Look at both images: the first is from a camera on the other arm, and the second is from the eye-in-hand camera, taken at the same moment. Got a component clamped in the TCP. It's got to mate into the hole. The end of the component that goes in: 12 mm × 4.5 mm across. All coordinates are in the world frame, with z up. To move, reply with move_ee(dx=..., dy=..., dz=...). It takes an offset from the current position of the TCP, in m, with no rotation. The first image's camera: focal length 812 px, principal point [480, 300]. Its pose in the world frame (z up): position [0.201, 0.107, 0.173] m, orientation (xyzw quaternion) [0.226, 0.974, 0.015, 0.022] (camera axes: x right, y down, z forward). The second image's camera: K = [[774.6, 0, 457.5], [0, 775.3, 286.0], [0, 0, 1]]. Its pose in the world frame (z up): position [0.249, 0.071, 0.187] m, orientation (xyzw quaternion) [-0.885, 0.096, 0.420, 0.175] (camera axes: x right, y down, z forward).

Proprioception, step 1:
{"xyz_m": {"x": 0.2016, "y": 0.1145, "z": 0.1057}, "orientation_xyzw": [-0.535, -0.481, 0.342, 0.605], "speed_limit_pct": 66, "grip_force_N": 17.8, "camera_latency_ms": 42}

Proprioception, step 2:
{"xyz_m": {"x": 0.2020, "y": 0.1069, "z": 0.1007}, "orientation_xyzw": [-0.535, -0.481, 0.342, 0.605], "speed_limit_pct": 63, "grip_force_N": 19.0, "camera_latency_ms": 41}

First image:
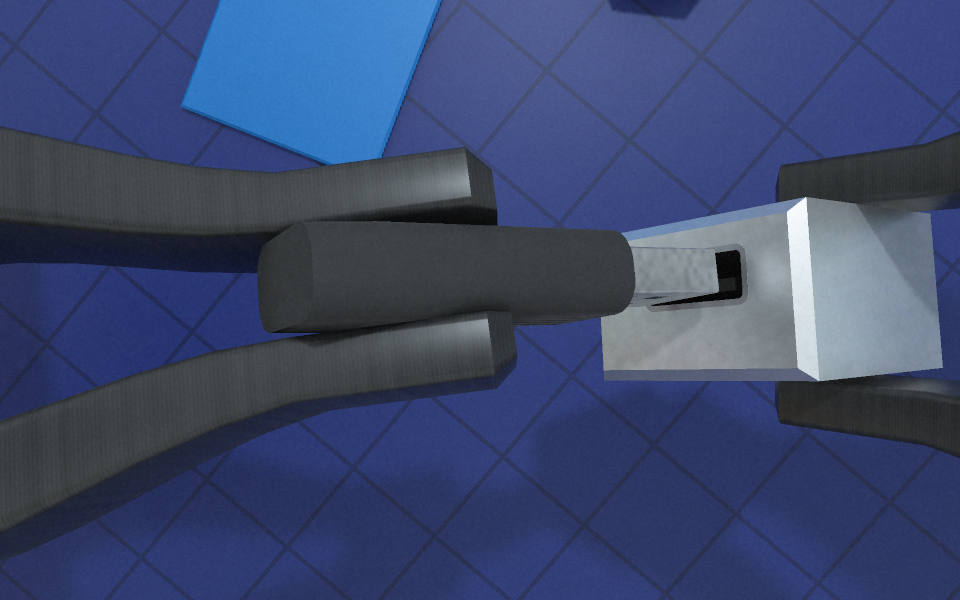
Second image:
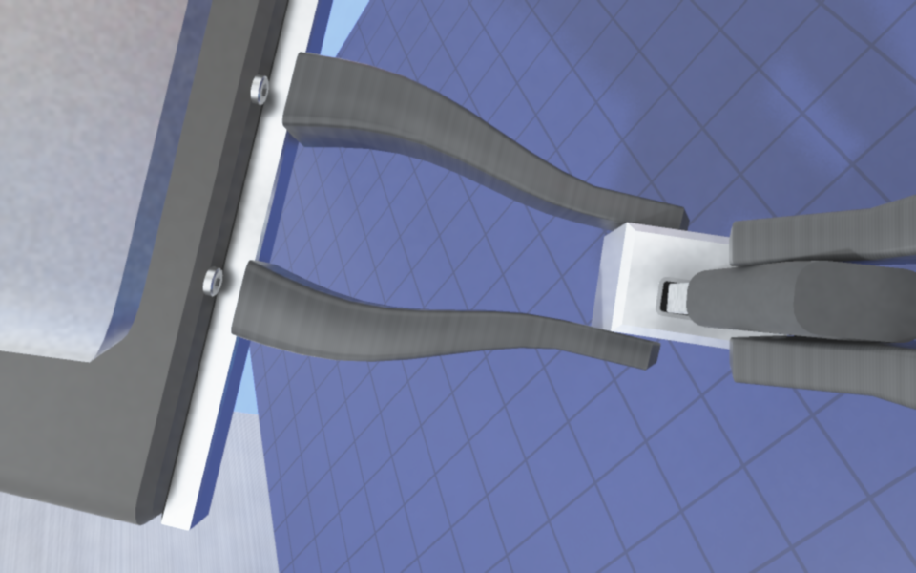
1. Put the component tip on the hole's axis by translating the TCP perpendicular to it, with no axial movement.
move_ee(dx=0.0000, dy=0.0000, dz=0.0000)
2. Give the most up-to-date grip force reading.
19.0 N
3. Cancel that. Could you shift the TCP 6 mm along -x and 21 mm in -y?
move_ee(dx=-0.0060, dy=-0.0210, dz=0.0000)
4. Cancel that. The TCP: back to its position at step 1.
move_ee(dx=-0.0004, dy=0.0076, dz=0.0050)
